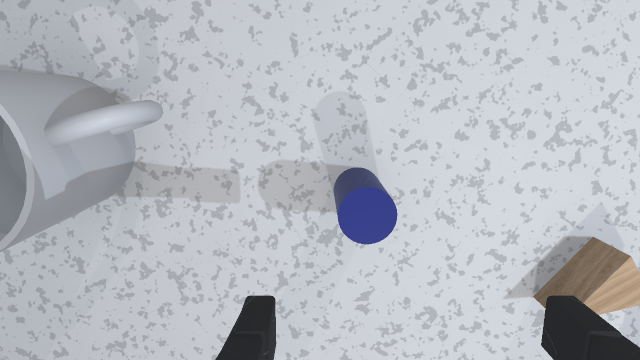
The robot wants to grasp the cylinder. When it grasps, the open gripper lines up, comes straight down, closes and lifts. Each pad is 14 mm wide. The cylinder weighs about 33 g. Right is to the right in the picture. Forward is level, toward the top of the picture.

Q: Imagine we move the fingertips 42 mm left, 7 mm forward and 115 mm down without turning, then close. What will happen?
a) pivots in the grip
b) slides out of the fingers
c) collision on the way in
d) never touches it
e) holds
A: c
